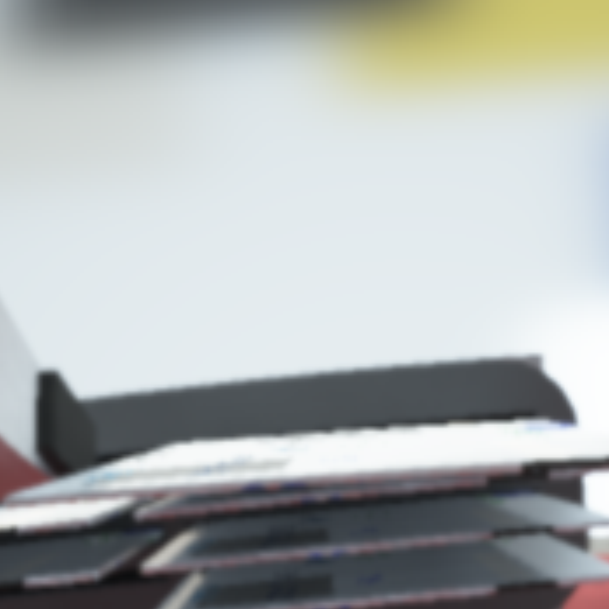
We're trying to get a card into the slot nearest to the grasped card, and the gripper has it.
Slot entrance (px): [358, 434]
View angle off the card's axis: 2°
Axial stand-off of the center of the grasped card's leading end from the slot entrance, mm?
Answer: Unclear from nearly end-on: roughly 0 to 17 mm. A look from the side would help.
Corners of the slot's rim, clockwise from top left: [182, 446], [530, 413], [531, 425], [184, 458]
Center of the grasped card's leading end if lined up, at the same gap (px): [359, 434]
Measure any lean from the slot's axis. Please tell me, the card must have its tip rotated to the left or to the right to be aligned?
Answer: To the left.
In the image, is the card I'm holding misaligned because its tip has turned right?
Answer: Yes
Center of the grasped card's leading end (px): [359, 434]
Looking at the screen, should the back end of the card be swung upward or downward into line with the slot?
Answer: upward
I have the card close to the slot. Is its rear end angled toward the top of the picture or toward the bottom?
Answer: Bottom
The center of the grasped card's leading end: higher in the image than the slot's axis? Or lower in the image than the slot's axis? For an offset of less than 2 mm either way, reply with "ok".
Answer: ok
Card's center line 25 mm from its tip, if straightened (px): [367, 434]
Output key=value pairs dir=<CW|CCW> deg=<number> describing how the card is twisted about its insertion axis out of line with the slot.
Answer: dir=CW deg=2
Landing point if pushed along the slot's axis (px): [358, 434]
